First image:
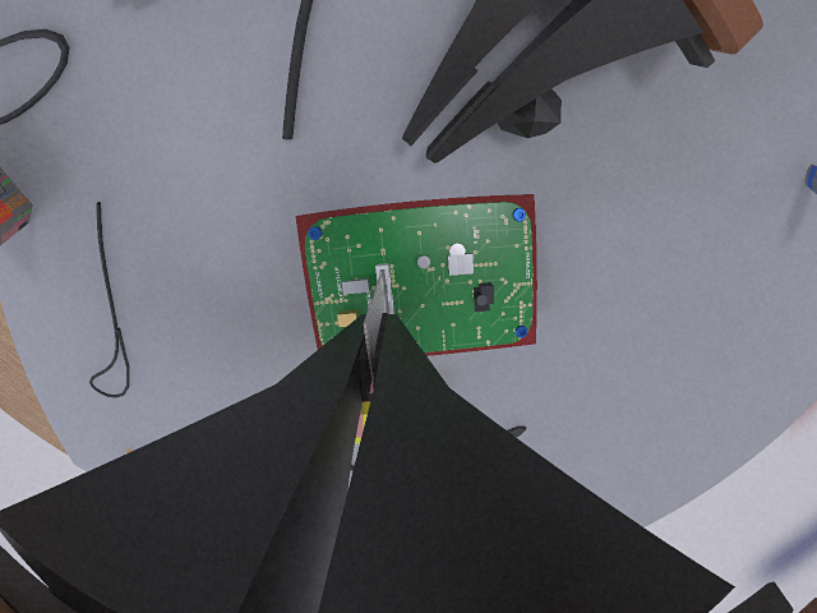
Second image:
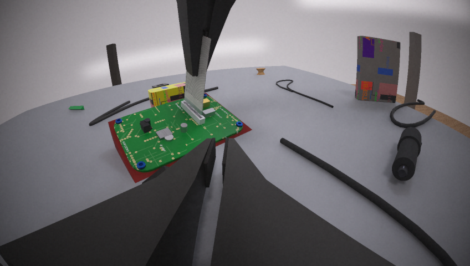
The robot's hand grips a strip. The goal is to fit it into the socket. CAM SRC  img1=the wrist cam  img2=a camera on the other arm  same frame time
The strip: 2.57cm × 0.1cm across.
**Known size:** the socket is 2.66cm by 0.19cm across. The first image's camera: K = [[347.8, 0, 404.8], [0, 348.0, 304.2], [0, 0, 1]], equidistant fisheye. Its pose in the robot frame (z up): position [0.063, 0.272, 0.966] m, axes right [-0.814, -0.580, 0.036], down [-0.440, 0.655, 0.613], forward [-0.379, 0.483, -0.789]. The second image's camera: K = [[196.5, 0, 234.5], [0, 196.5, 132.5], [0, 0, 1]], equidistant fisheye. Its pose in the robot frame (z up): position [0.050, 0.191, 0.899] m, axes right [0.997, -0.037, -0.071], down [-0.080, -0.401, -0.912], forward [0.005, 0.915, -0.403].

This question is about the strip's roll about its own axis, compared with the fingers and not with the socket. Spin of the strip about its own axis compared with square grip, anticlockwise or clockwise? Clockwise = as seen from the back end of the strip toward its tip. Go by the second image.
anticlockwise
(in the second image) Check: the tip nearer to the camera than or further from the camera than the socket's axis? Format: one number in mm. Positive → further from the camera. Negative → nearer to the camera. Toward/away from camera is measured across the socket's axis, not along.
0.2
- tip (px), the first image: (385, 304)
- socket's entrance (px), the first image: (386, 302)
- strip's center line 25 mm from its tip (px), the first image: (381, 325)
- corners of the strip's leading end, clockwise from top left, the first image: (380, 272), (382, 272), (390, 333), (387, 334)
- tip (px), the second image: (192, 107)
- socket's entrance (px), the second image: (192, 109)
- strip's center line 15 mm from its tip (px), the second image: (193, 90)
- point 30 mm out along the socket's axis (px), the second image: (195, 75)
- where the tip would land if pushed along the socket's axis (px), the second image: (192, 109)
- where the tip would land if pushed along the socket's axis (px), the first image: (385, 302)
